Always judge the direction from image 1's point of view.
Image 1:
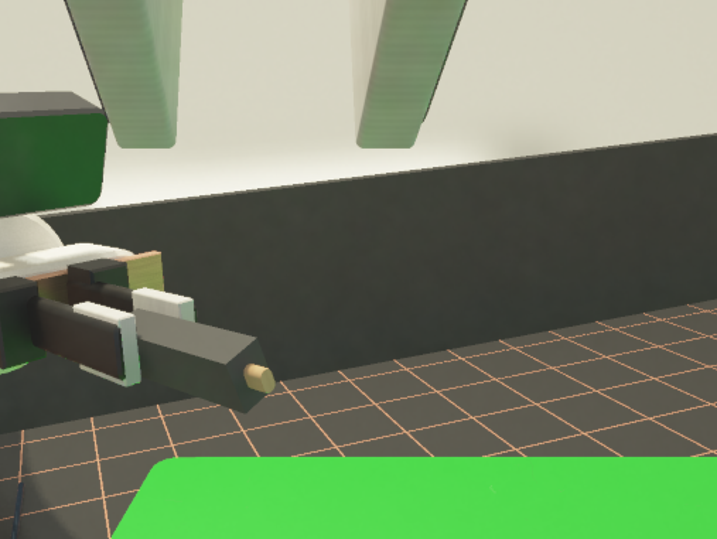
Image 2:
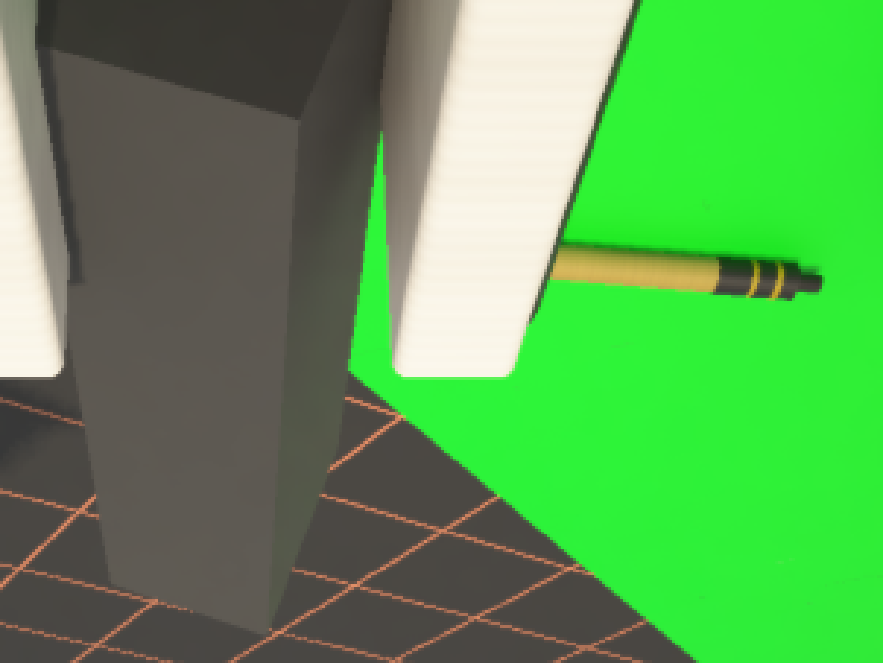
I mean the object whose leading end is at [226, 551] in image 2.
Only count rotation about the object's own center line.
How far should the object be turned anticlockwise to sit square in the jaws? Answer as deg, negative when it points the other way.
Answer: -20
